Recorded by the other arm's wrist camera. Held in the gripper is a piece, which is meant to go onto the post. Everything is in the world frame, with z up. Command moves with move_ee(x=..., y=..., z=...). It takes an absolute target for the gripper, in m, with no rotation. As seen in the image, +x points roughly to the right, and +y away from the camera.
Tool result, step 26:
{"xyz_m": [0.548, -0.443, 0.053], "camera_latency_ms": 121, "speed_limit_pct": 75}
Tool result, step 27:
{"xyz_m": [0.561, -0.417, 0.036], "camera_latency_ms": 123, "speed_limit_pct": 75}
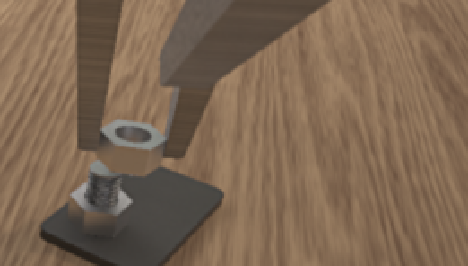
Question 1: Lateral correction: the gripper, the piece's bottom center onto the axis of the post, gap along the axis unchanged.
move_ee(x=0.555, y=-0.413, z=0.036)

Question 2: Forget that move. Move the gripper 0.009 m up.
move_ee(x=0.561, y=-0.417, z=0.045)

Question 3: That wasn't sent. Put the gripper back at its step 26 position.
move_ee(x=0.548, y=-0.443, z=0.053)
